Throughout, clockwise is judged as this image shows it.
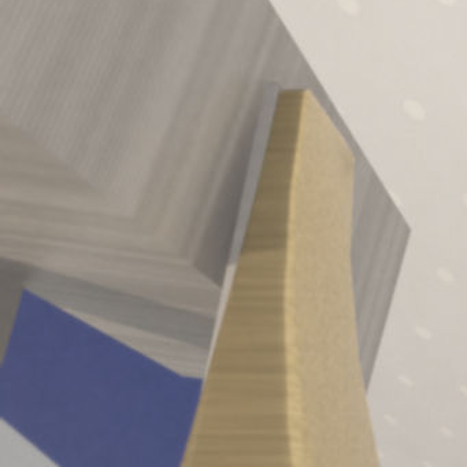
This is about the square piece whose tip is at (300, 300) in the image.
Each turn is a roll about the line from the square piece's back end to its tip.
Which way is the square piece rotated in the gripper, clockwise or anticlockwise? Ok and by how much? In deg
clockwise, 8°
